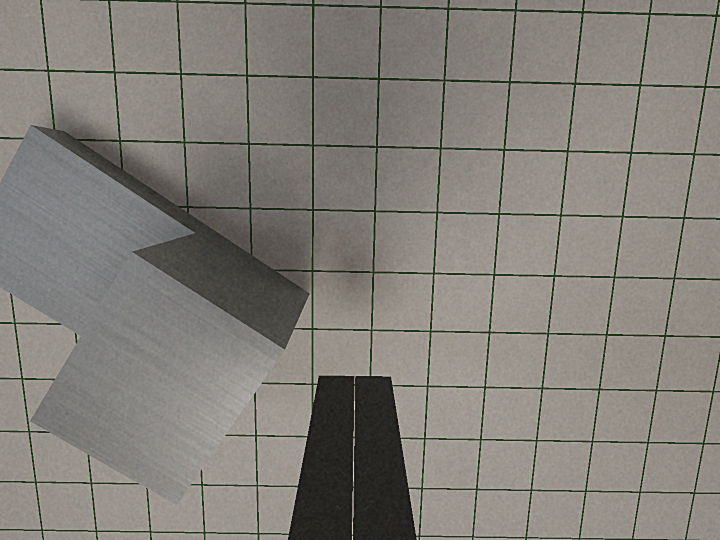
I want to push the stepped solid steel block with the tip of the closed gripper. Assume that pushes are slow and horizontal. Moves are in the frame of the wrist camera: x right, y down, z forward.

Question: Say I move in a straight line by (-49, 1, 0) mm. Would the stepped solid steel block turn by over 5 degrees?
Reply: Yes.

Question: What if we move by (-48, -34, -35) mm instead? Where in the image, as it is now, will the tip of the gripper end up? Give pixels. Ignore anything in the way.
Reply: (146, 285)

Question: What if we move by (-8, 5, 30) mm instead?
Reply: (334, 382)

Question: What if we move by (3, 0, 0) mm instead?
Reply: (363, 392)

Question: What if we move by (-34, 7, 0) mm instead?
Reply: (244, 414)

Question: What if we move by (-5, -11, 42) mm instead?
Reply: (344, 335)

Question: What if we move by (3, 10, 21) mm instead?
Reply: (363, 402)
